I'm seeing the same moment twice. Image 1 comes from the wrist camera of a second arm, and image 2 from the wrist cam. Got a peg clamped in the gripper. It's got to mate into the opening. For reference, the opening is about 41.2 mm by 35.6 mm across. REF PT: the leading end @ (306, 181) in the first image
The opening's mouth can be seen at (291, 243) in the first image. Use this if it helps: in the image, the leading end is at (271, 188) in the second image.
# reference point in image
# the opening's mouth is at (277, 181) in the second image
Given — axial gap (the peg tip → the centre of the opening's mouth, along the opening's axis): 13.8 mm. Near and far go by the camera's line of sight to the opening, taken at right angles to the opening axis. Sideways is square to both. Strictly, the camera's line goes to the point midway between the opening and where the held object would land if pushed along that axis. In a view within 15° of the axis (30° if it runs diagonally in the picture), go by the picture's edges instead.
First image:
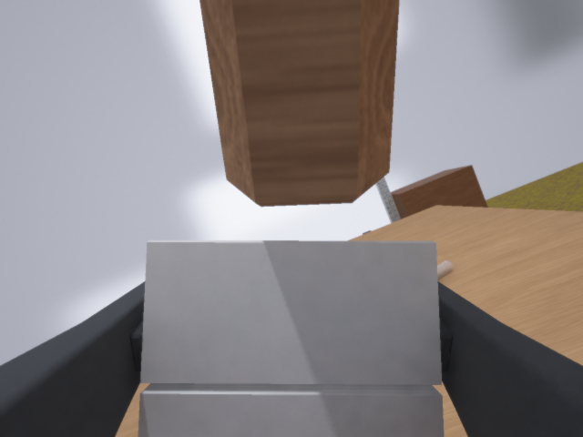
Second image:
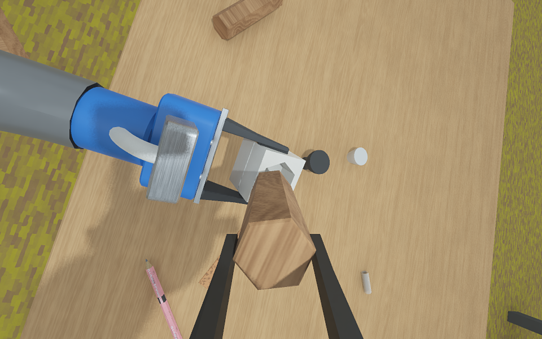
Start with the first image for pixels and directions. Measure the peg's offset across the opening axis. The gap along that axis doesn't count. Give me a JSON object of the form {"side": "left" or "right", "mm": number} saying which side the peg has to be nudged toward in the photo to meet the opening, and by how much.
{"side": "left", "mm": 4}
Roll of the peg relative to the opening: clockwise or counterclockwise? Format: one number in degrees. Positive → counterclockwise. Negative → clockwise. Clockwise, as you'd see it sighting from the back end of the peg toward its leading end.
-3
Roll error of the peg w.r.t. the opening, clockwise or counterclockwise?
clockwise
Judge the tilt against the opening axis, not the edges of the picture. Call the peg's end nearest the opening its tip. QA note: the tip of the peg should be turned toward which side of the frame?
Left
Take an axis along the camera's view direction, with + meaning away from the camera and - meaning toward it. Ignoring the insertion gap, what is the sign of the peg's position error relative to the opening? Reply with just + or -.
-
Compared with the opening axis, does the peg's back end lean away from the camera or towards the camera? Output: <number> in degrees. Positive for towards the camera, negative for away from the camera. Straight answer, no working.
30
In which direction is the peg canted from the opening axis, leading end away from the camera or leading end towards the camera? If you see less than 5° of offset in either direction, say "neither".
away
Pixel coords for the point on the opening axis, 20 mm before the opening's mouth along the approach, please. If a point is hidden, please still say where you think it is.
(292, 169)
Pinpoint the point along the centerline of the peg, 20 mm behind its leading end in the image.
(302, 86)
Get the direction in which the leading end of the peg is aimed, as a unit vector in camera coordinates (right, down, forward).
[0.06, 0.91, 0.40]
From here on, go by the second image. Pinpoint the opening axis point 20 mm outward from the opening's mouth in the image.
(287, 189)
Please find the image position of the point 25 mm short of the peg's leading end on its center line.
(271, 195)
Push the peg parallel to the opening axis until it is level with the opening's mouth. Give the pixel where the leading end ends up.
(264, 181)
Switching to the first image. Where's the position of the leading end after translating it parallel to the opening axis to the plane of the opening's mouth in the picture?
(306, 242)
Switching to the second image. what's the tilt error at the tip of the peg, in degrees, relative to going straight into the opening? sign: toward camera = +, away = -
-28°
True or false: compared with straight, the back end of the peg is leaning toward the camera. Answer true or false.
true
